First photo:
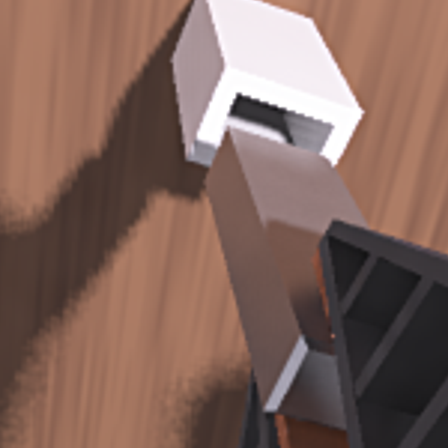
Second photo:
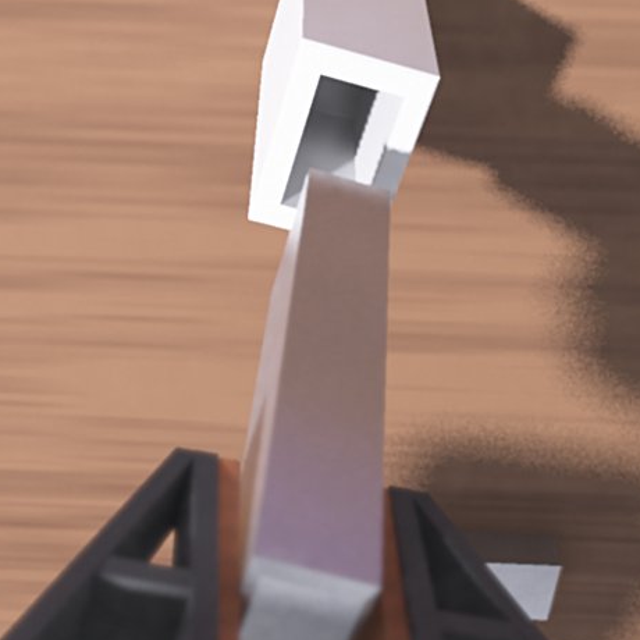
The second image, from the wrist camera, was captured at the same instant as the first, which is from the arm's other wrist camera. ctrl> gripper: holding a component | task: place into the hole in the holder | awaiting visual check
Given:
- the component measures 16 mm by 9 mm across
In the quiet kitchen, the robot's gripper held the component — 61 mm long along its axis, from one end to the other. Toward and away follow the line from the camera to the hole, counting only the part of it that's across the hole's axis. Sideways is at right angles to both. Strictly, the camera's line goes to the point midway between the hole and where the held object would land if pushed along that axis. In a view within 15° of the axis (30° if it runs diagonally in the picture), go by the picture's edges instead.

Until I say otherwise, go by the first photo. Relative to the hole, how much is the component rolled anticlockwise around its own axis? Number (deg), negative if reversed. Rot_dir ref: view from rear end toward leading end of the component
+1
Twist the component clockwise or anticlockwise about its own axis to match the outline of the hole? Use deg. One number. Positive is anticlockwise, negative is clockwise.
-1
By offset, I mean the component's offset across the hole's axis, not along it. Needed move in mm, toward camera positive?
-2.5 mm
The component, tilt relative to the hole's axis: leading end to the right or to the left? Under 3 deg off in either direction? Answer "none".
none
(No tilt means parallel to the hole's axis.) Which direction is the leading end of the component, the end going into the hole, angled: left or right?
left
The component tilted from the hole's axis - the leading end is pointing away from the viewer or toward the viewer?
away
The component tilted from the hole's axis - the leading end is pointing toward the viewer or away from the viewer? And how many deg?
3 deg away
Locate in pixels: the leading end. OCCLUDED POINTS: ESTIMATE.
(265, 167)
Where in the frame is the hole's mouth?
(273, 137)
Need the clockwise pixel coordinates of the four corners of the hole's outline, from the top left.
(236, 91), (336, 125), (308, 180), (211, 149)
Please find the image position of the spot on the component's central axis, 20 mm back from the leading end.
(288, 222)
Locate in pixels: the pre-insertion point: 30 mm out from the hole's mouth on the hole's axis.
(302, 223)
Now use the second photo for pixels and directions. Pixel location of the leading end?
(329, 239)
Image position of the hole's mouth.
(340, 152)
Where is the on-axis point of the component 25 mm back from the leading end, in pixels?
(315, 367)
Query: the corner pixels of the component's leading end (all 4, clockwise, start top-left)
(315, 173), (380, 191), (342, 301), (281, 284)
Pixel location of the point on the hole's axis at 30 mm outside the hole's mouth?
(343, 287)
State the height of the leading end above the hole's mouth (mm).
14.7
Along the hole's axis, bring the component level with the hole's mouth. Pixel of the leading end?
(328, 178)
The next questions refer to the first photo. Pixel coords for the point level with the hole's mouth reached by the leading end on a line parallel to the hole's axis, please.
(253, 128)
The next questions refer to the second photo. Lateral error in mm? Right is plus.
-1.4 mm
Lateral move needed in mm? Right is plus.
1.4 mm
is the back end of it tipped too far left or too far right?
left
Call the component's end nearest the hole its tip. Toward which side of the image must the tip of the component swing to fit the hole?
Left
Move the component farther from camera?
No
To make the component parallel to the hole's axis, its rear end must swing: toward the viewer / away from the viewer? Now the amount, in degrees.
1 deg away
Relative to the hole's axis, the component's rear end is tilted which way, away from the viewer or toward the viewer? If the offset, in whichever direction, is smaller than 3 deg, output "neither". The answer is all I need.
neither
